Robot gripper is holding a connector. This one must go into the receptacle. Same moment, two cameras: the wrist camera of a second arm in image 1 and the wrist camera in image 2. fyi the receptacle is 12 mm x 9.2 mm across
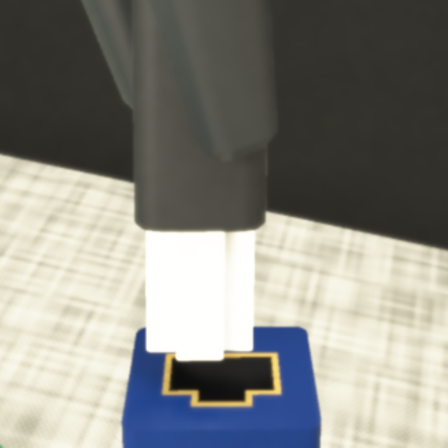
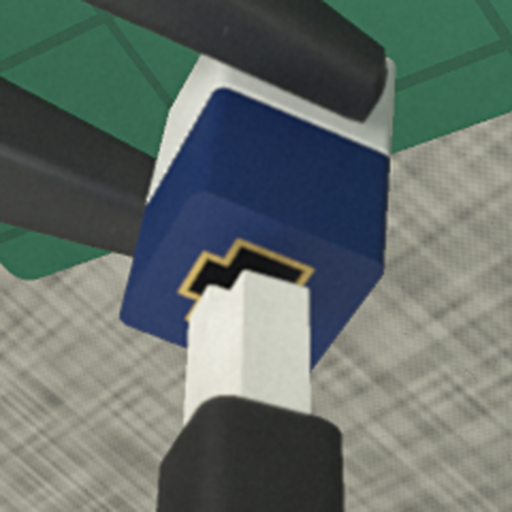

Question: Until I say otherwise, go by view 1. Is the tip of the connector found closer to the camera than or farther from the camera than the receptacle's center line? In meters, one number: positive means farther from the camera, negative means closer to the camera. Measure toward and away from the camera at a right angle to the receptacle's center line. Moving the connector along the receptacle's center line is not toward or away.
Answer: -0.0001

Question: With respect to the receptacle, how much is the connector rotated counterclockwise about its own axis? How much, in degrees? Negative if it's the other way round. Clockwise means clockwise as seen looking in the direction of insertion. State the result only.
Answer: 1

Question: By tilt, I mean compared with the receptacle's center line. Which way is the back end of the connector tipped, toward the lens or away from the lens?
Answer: Away from the lens

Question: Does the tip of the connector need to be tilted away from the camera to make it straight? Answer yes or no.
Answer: yes
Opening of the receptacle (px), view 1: (221, 373)
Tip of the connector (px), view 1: (199, 339)
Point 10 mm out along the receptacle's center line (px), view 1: (221, 297)
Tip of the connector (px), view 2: (252, 314)
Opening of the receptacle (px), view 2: (248, 294)
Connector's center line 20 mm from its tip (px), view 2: (249, 497)
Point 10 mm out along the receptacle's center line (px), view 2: (236, 372)
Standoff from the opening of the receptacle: 0.0046 m
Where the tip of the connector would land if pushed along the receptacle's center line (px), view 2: (257, 278)
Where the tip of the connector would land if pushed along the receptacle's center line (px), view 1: (200, 374)
